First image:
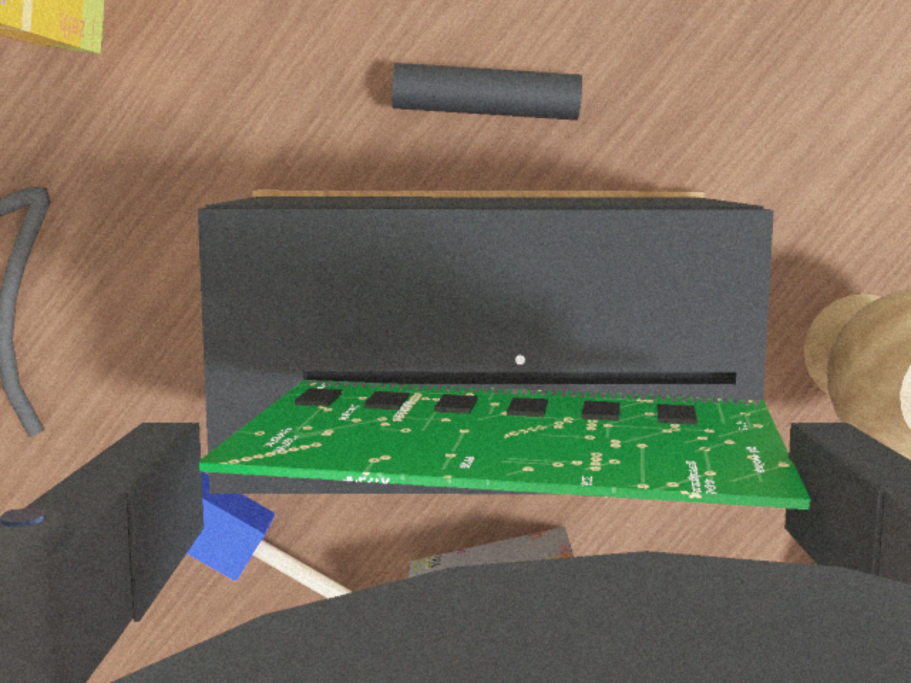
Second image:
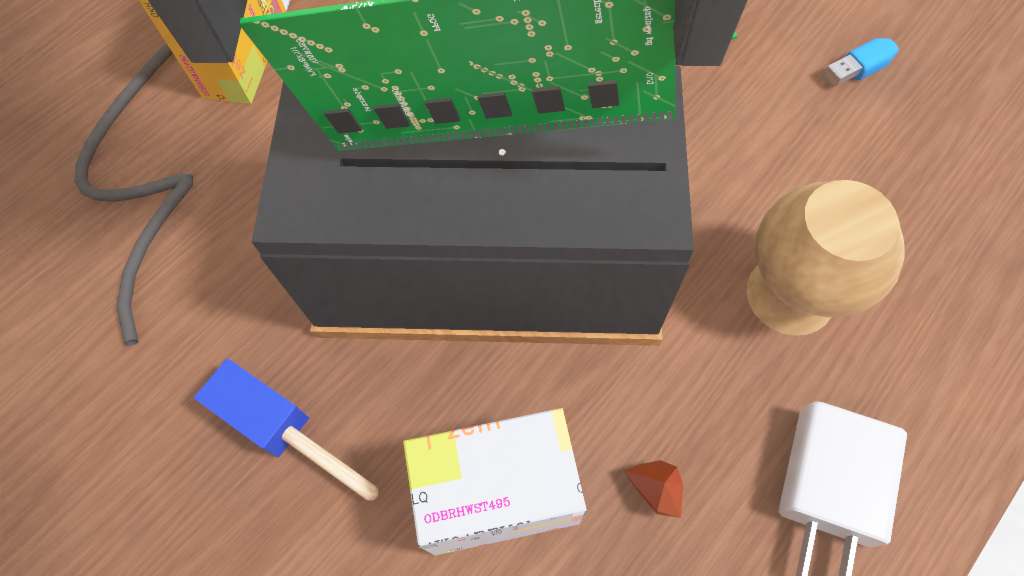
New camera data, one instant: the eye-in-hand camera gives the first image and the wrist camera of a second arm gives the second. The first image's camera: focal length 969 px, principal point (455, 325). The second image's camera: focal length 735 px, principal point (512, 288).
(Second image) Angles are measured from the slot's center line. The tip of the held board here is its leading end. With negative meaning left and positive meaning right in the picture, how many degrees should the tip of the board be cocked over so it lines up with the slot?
-10°
